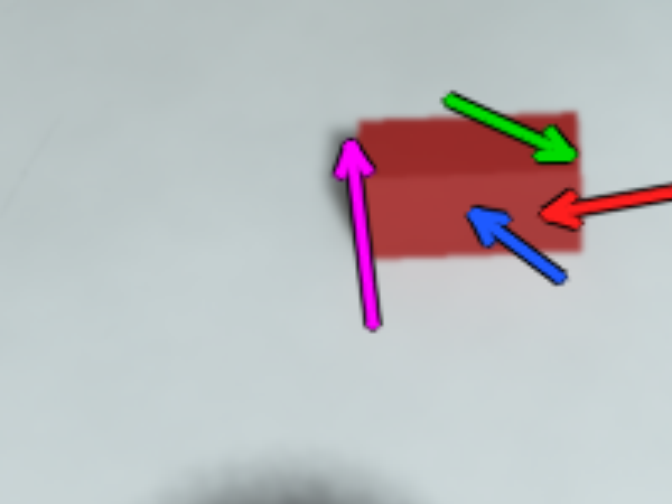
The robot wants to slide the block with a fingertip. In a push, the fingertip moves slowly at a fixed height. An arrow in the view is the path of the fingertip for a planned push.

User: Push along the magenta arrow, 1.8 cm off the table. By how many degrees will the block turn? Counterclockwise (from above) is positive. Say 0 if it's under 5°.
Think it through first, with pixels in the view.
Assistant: The push goes from (372, 324) to (350, 145).
In the view, it goes mostly up.
The center of mass is at (471, 186). Projected to the push's height, it's at (470, 179).
The push's line passes left of the center of mass.
Pushing up, left of the center of mass, turns it clockwise.
Answer: -45
